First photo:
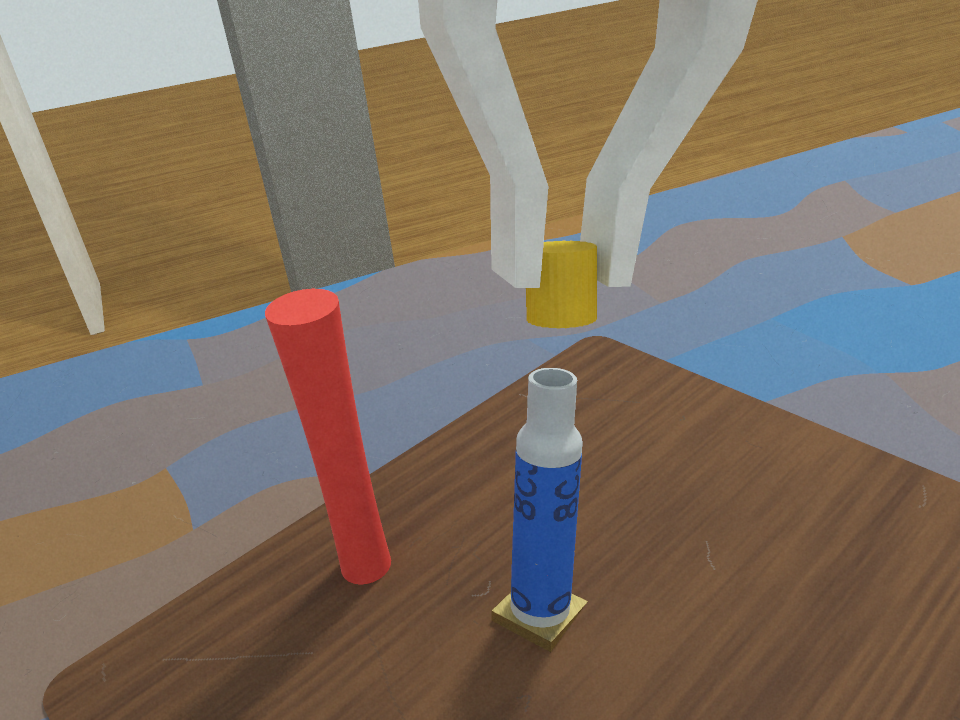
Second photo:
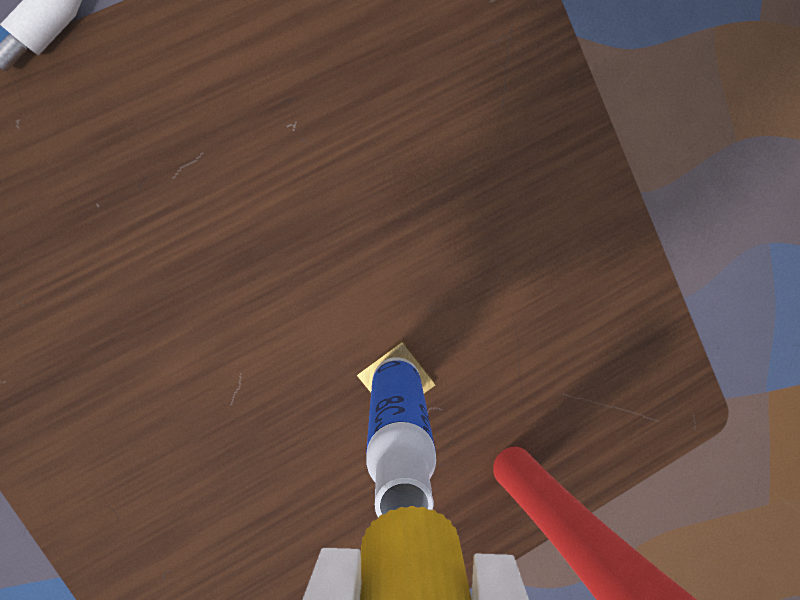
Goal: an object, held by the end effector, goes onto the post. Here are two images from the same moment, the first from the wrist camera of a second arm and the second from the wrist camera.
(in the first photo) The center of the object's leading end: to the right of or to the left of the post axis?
right

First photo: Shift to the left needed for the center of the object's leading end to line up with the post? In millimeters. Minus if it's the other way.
+1

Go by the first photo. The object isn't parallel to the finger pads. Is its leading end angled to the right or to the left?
right

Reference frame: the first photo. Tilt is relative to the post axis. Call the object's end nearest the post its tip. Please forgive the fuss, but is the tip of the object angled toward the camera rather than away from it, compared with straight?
Yes

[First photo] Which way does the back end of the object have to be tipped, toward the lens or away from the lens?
Toward the lens

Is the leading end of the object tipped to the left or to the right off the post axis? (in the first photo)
right

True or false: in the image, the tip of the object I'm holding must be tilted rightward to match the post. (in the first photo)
False

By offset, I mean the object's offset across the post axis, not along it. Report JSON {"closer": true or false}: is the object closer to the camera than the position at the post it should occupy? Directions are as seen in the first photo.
{"closer": true}

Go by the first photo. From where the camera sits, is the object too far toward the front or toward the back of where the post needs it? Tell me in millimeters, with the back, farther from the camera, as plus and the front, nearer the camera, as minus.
-4 mm
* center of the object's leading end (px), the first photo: (561, 319)
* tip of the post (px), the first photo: (552, 377)
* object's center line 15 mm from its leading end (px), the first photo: (560, 260)
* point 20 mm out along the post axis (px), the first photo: (556, 308)
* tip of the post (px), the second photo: (404, 505)
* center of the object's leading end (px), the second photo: (410, 545)
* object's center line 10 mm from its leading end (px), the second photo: (414, 595)
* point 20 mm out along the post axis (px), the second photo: (408, 572)
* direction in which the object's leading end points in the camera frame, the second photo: [-0.05, -0.32, 0.95]
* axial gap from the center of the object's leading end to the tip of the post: 19 mm
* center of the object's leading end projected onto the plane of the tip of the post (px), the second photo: (406, 486)
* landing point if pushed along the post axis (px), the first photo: (557, 385)
